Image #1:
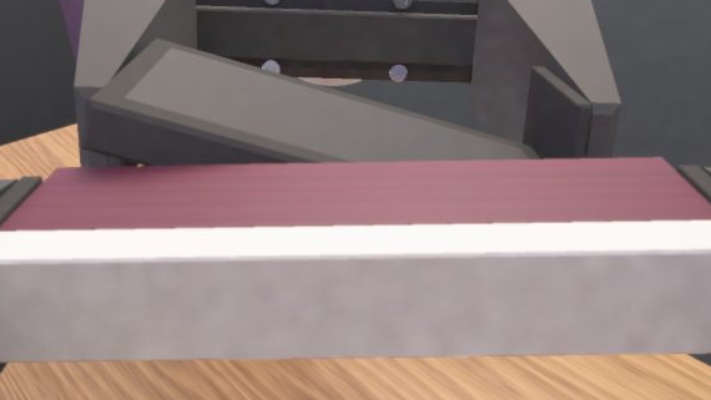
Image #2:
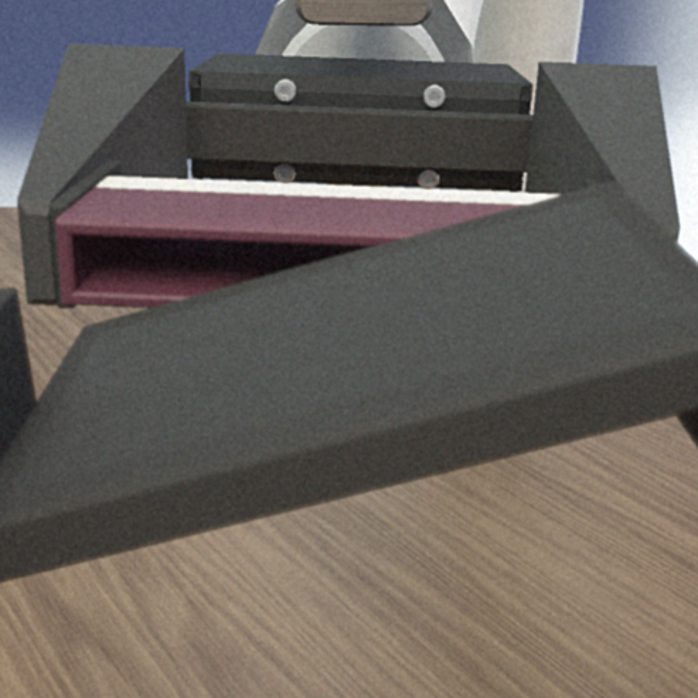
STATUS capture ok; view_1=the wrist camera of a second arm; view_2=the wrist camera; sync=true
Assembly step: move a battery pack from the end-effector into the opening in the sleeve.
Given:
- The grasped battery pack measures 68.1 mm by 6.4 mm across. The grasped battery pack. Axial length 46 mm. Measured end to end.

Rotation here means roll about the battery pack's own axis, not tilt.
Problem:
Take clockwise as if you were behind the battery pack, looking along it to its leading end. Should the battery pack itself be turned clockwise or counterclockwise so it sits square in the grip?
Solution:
clockwise
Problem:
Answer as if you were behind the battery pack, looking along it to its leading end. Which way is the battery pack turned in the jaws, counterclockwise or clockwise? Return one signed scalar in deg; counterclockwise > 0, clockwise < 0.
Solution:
15
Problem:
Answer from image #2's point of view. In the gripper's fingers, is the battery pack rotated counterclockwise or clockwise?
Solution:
counterclockwise
